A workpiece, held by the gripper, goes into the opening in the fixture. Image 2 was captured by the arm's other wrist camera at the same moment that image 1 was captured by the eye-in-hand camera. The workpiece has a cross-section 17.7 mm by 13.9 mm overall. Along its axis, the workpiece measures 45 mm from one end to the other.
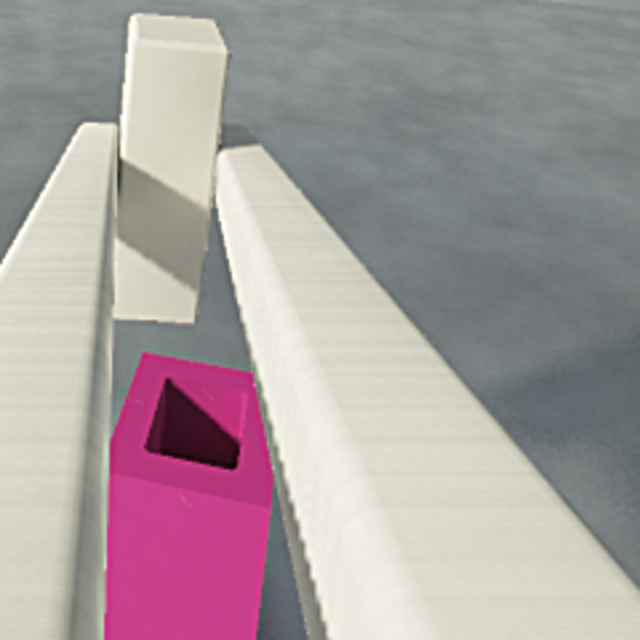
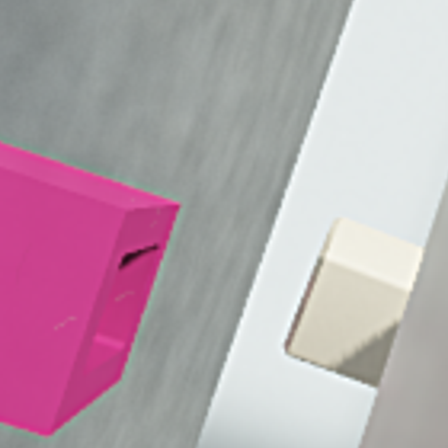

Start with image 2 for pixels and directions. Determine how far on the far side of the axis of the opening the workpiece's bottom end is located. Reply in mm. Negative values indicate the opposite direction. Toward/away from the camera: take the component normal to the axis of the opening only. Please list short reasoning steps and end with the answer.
Image 2: leading end at [309, 279], opening at [123, 305]
Image 1: leading end at [150, 292], opening at [198, 420]
Let g be the gap along the axis, d the offset away from image 2's camera, and s the offset downward in image 2
s ≈ -10.2 mm
In image 2 it looks 19.8 mm out along the axis: 0.98 g + 0.19 d + 0.01 s = 19.8
In image 1 it looks 17.9 mm out along the axis: 0.76 g + 0.62 d - 0.16 s = 17.9
Solving: g = 20.0 mm, d = 1.8 mm
=> 1.8

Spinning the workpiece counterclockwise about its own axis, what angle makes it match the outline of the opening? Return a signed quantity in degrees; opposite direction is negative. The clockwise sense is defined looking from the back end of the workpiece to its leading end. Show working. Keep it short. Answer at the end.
Across its leading end, its midline runs from [292, 321] to [326, 236]
Matched to the opening, that would run from [291, 324] to [327, 234]
So it's rolled about 14° counterclockwise
=> -14

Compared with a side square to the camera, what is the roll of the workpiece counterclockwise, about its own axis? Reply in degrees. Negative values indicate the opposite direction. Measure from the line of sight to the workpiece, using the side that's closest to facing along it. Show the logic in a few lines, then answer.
Across its leading end, its midline runs from [292, 321] to [326, 236]
Square to the camera, that would run from [291, 325] to [327, 234]
So it's rolled about 20° counterclockwise
=> 20

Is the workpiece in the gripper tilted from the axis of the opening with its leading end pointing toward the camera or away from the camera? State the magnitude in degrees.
1 degree toward

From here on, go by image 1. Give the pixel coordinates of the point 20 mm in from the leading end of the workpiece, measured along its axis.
[162, 180]

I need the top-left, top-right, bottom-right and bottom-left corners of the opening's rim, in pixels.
[165, 376], [248, 392], [236, 471], [142, 451]

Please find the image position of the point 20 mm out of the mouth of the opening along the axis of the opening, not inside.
[207, 314]

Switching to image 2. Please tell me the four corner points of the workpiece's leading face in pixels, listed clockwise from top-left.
[333, 219], [301, 300], [282, 346], [318, 255]

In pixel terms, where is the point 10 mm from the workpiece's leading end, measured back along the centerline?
[383, 307]

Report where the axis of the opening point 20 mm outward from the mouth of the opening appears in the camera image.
[281, 357]

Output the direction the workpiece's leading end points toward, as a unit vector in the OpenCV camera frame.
[-0.92, -0.36, -0.11]

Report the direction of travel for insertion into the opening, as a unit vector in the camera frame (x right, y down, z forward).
[-0.94, -0.33, -0.10]

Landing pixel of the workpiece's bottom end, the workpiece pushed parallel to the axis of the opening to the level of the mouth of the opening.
[155, 227]

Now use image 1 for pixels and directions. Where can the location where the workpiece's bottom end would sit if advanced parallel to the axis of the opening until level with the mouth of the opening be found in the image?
[144, 395]

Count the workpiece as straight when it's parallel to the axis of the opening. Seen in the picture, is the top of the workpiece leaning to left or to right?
right

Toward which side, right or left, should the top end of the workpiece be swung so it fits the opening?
left
